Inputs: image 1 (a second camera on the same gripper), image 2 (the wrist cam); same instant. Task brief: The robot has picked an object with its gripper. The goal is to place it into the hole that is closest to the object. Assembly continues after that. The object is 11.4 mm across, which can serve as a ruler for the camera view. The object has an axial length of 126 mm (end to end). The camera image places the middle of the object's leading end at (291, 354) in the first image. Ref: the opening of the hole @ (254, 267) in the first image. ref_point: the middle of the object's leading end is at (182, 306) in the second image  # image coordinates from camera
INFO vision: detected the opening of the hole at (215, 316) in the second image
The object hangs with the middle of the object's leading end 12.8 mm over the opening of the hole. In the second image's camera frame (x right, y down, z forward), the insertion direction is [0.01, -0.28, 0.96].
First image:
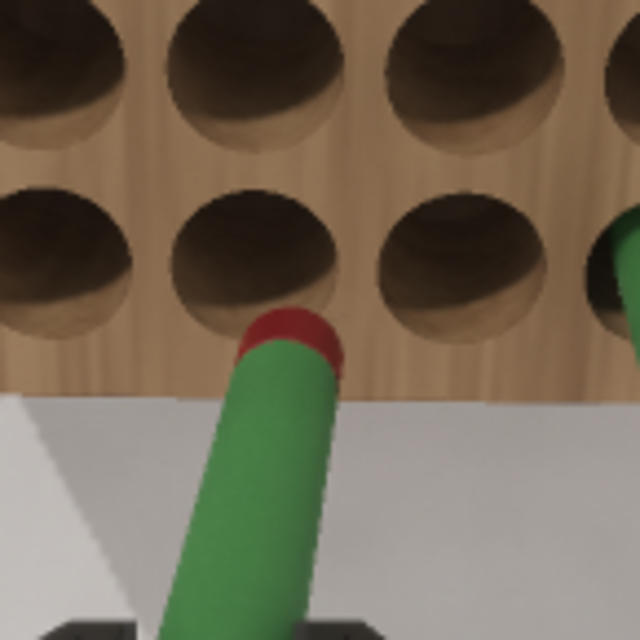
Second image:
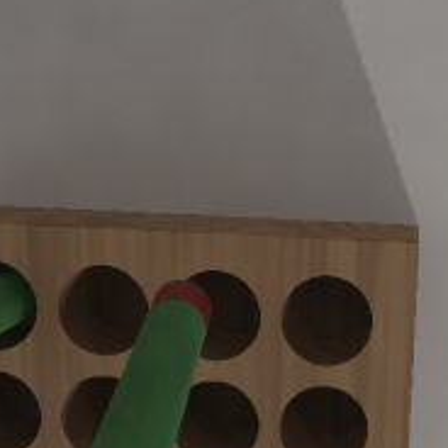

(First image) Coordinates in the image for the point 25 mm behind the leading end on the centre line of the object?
(274, 435)
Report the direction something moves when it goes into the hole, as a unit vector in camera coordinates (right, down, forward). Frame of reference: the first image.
[0.02, -0.59, 0.81]
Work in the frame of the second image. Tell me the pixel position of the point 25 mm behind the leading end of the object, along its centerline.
(166, 353)
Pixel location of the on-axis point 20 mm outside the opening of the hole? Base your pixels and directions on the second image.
(198, 332)
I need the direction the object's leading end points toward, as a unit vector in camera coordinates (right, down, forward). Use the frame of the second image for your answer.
[-0.04, -0.45, 0.89]
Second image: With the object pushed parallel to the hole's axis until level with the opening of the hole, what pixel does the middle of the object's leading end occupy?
(194, 296)
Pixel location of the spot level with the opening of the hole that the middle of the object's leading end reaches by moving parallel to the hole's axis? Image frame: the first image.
(292, 299)
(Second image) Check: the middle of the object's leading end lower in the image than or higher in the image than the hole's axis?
higher
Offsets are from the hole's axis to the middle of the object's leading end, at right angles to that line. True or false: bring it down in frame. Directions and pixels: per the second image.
True
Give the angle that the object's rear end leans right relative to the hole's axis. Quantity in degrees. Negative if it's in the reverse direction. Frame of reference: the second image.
3
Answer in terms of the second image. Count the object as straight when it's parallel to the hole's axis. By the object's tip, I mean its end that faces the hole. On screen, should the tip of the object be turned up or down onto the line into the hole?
down
